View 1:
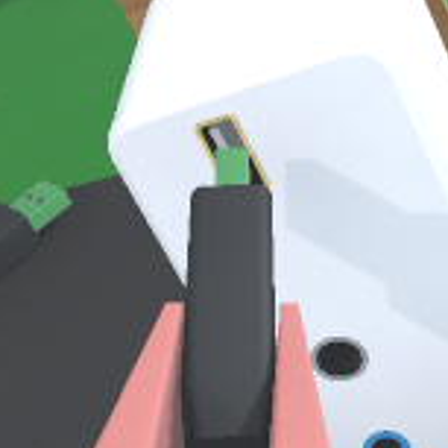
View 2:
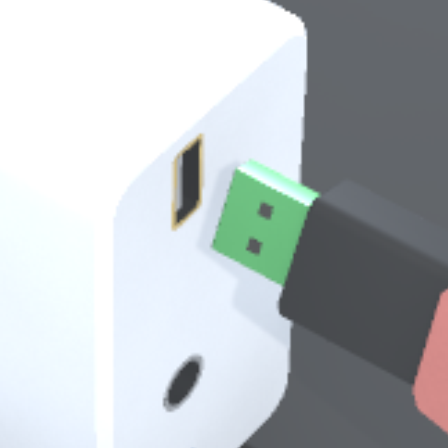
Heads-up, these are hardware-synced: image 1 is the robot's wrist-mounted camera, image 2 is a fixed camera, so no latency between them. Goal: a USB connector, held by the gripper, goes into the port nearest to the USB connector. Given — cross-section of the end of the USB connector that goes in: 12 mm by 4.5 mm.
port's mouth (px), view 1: [232, 157]
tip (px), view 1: [233, 183]
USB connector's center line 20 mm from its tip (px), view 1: [232, 278]
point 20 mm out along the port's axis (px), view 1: [217, 245]
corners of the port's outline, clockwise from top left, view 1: [198, 128], [230, 117], [266, 185], [235, 195]
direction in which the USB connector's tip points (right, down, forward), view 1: [-0.06, -0.47, 0.88]
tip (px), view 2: [230, 203]
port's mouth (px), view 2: [187, 182]
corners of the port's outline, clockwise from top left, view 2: [176, 158], [199, 137], [198, 205], [175, 226]
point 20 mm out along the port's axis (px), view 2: [313, 254]
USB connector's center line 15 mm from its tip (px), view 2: [330, 255]
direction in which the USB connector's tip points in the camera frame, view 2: [-0.85, -0.45, 0.28]
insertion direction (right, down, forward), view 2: [-0.81, -0.46, 0.35]
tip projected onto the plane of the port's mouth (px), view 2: [190, 180]
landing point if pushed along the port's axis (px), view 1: [238, 157]
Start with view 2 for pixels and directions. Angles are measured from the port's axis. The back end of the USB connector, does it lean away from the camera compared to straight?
Yes
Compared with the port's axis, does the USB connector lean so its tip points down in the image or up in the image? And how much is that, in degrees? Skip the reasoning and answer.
down, 2°
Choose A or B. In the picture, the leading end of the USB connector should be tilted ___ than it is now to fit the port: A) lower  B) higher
B
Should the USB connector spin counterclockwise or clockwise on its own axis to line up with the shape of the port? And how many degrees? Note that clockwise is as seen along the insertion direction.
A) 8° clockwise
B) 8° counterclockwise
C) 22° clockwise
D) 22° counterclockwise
D
